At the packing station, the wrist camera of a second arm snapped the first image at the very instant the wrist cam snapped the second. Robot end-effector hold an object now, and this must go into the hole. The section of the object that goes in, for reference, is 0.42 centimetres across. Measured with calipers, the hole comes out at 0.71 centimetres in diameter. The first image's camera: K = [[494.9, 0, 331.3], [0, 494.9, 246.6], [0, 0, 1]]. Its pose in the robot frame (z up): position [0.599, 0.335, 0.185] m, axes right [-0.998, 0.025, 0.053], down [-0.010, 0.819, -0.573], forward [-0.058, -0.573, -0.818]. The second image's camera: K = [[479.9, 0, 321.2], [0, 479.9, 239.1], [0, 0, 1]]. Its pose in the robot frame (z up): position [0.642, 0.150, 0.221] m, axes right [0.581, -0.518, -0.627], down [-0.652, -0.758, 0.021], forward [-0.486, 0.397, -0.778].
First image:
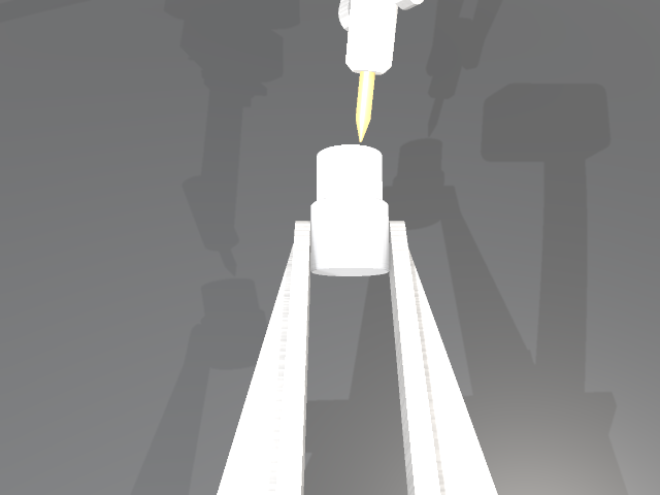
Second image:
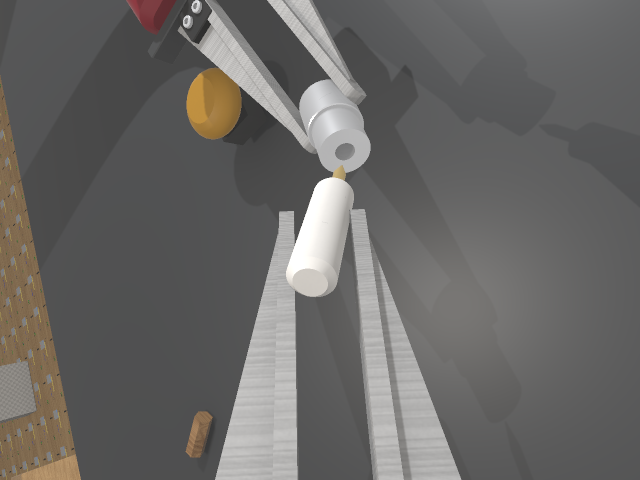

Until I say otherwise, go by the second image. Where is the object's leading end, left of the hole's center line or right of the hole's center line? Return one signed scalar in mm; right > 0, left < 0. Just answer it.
-3

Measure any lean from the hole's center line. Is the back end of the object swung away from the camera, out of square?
No

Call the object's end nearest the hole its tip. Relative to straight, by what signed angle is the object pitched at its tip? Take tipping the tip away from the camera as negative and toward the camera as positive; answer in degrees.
-17°

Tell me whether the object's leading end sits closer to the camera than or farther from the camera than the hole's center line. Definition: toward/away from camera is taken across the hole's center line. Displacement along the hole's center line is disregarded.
Farther
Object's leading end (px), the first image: (360, 141)
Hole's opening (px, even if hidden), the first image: (349, 156)
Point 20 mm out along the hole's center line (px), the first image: (348, 90)
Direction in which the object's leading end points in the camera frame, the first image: [-0.09, 0.97, 0.22]
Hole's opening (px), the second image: (345, 151)
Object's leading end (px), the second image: (341, 165)
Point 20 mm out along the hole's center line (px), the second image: (359, 187)
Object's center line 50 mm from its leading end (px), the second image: (318, 252)
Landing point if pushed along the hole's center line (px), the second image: (339, 158)
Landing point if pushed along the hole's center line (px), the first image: (360, 156)

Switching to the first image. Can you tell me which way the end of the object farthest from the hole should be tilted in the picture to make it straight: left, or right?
Left

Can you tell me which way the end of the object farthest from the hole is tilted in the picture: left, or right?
Right
